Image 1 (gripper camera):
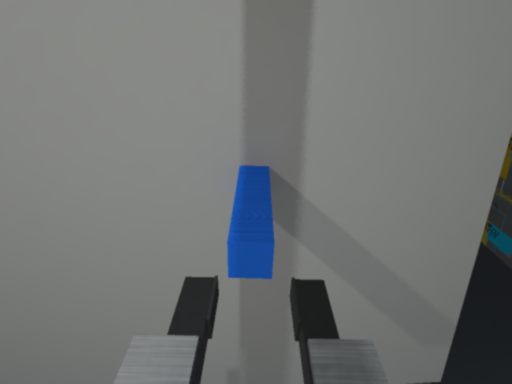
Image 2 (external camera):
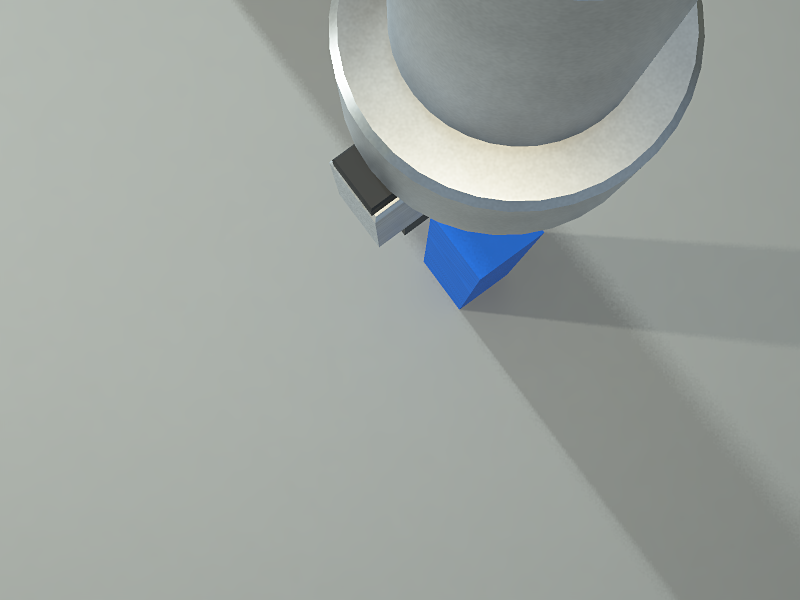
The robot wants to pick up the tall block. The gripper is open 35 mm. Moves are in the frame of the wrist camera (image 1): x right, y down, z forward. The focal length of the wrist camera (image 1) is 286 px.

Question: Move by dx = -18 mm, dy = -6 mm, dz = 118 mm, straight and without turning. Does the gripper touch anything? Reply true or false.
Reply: true

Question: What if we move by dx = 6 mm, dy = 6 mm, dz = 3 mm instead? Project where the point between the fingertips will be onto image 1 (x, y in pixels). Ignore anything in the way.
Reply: [267, 296]

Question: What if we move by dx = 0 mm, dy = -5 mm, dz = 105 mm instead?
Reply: [255, 239]

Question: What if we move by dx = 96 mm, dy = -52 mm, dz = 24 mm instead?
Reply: [423, 181]

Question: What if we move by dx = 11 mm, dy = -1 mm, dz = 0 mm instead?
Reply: [276, 284]

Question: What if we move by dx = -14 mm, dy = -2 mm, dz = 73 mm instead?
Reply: [236, 250]

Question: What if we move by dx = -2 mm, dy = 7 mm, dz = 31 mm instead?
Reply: [250, 280]

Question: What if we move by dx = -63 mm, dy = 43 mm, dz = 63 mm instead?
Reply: [166, 317]

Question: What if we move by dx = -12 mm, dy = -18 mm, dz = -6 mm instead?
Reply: [228, 250]
